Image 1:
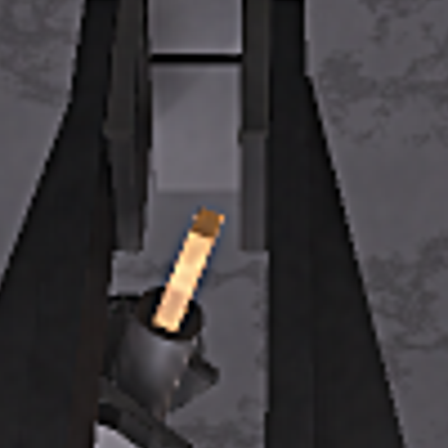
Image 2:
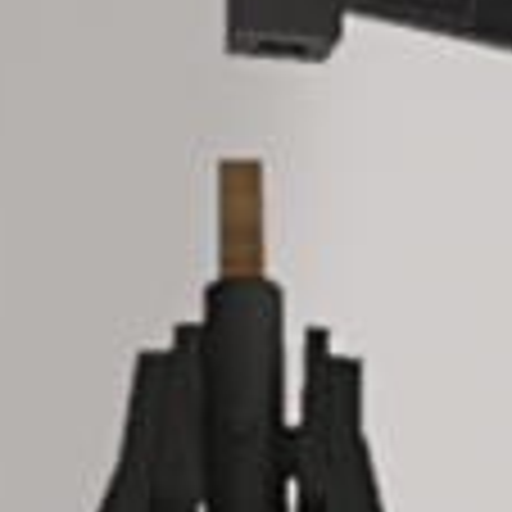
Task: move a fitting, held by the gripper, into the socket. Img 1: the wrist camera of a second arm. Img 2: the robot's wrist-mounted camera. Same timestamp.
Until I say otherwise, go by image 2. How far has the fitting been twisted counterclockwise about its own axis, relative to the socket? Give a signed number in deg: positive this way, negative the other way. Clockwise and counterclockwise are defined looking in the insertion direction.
13.4
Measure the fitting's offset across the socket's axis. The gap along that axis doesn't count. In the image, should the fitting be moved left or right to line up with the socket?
Right
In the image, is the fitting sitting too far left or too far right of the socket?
Left
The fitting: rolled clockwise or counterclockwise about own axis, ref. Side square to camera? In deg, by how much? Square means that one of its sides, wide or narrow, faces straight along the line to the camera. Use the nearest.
Unclear from this view: probably between 37.0° clockwise and 8.0° counterclockwise. I'd look again from closer, or from another side.
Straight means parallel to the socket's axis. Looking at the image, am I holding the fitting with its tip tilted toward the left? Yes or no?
Yes
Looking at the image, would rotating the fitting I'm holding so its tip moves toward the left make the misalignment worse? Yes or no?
Yes
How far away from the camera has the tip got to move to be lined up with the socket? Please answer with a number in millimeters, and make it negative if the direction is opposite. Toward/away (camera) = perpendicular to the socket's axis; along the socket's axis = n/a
0.6
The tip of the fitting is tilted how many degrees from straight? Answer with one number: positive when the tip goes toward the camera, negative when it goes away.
-17.8°
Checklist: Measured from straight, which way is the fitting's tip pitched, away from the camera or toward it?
The tip is pitched 17.8° away from the camera.
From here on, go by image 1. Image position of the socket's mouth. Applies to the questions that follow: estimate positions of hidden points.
(203, 156)
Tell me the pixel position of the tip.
(207, 223)
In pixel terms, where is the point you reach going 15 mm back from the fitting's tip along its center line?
(165, 325)
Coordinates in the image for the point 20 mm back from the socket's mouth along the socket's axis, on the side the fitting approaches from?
(207, 310)
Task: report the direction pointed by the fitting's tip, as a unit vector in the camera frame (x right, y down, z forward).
[0.31, -0.76, -0.57]
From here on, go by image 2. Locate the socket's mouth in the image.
(282, 47)
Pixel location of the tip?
(240, 165)
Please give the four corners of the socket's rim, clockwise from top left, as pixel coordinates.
(260, 40), (310, 45), (303, 54), (254, 49)
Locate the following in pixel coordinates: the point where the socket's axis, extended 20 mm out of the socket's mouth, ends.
(276, 259)
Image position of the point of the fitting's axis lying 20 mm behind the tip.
(244, 362)
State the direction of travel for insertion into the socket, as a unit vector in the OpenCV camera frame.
[0.02, -0.99, 0.10]
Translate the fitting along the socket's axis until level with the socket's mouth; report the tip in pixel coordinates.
(244, 43)
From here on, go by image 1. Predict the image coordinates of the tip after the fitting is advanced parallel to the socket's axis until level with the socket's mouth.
(204, 133)
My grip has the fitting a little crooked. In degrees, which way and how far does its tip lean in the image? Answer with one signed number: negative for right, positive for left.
-18.0°
